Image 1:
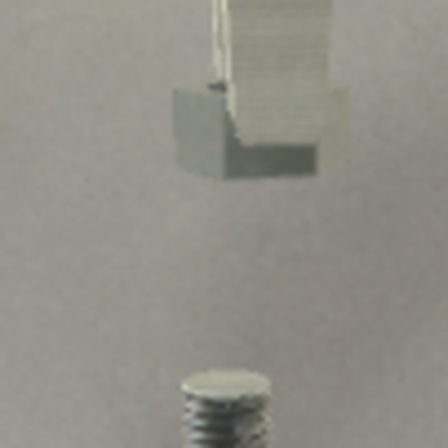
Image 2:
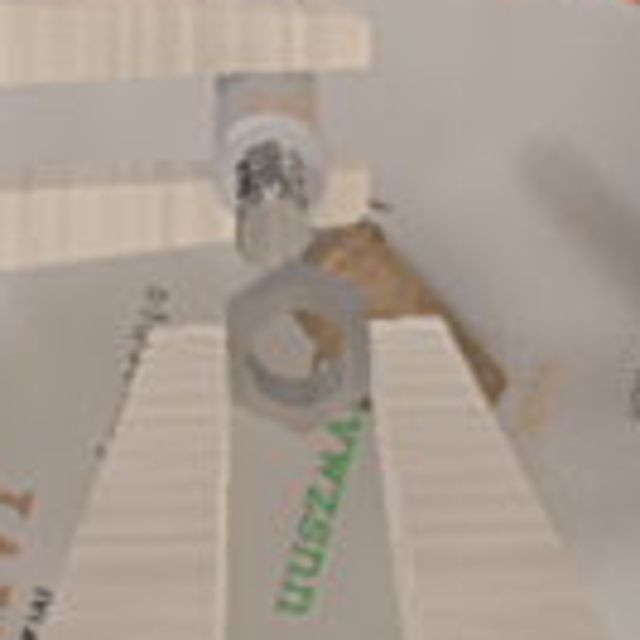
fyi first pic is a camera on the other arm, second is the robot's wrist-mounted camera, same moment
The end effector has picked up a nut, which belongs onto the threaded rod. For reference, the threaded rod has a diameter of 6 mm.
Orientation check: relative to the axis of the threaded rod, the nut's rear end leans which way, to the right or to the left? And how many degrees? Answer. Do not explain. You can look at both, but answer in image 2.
0 deg

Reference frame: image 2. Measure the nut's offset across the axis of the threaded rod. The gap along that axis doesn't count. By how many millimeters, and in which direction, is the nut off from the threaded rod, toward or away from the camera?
2.6 mm away from the camera

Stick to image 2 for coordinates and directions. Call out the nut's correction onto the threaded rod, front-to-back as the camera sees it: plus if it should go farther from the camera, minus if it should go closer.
-2.6 mm
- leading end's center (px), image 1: (262, 168)
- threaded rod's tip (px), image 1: (226, 381)
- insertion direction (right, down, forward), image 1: [0.02, 0.95, 0.31]
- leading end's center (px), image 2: (297, 331)
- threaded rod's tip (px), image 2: (272, 234)
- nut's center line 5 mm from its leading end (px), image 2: (298, 359)
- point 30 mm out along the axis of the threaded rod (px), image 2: (278, 391)
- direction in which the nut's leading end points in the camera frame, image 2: [-0.01, -0.16, 0.99]
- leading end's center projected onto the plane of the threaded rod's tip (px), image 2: (292, 266)
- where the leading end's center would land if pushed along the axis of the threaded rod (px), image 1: (264, 374)
